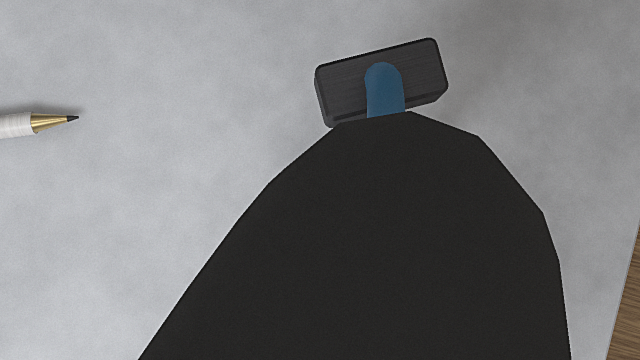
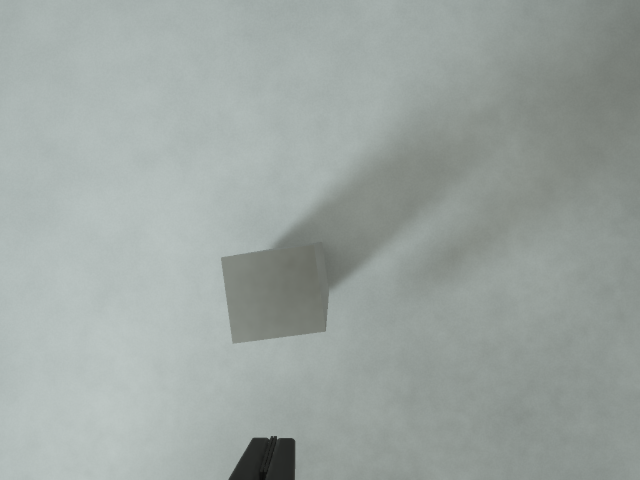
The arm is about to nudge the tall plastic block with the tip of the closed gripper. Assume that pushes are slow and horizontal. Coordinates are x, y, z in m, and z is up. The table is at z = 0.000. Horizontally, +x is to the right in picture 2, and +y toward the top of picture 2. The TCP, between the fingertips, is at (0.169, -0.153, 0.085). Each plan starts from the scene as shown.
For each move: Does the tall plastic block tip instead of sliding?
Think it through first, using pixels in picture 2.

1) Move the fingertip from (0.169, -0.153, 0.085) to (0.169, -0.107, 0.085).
Center of mass: (289, 279)
Path: (273, 451) to (275, 285)
The push is 0.085 m up, and the edge of the base is 0.012 m past the center of mass.
Tipping takes table friction over about 0.1, and most tables have more.
Answer: Yes

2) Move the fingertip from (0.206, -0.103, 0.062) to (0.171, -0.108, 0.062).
Center of mass: (289, 279)
Path: (398, 268) to (289, 283)
The push is 0.062 m up, and the edge of the base is 0.013 m past the center of mass.
Tipping takes table friction over about 0.2, and most tables have more.
Answer: Yes
